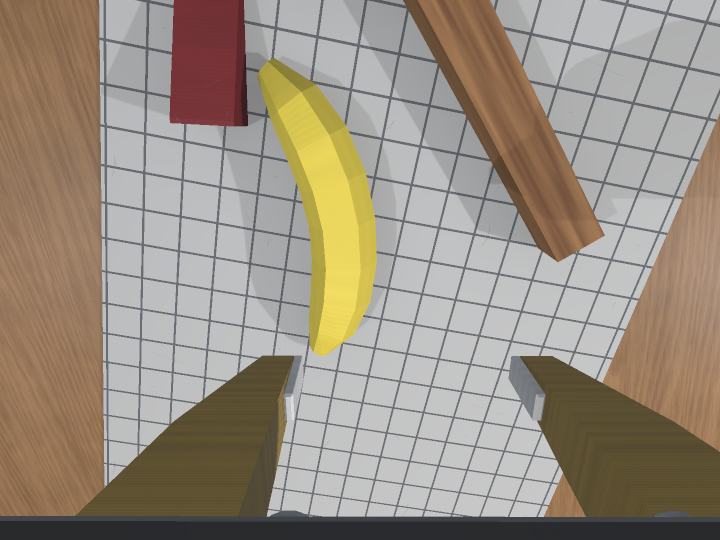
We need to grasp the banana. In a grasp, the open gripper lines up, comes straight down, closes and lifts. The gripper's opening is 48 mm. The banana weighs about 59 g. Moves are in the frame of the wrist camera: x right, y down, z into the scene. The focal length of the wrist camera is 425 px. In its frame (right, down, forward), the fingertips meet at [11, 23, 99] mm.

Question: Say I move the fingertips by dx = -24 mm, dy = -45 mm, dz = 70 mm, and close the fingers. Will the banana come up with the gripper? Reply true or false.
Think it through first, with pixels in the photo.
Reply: Open fingertips: [266, 214] and [386, 214]
Their height above the table: 33 mm
Way in: clear.
Between the pads: nothing. They close 7 mm short of it.
Answer: false
